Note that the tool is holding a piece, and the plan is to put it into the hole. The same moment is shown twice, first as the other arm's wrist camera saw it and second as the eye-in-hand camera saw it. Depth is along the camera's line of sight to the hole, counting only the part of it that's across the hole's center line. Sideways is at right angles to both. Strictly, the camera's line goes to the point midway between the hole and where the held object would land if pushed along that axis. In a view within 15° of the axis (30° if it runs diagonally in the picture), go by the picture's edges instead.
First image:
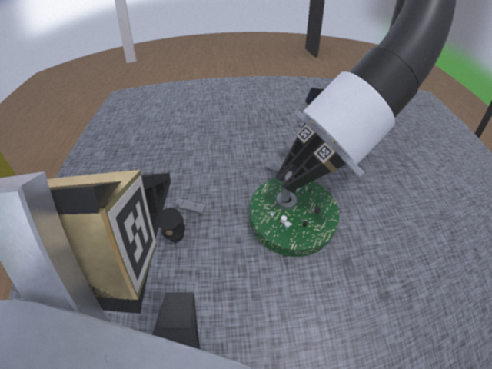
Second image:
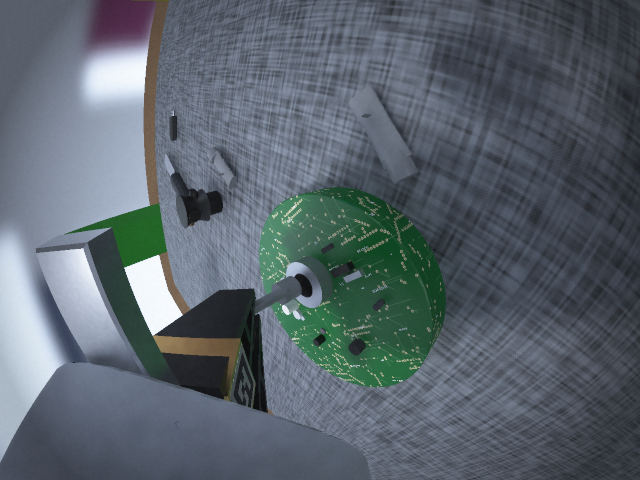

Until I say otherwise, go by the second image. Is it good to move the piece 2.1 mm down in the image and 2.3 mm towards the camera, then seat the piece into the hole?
Yes. It's already straight, so go ahead.
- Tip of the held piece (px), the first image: [284, 198]
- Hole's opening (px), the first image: [286, 198]
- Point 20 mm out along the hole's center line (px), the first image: [288, 187]
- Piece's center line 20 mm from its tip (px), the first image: [286, 187]
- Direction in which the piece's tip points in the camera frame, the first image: [0.01, 0.66, 0.75]
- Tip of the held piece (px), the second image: [294, 285]
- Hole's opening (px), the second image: [303, 285]
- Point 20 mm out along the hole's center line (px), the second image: [270, 304]
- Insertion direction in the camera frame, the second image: [0.65, -0.30, 0.70]
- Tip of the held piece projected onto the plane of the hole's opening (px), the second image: [298, 283]
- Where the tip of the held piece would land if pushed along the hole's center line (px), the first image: [284, 199]
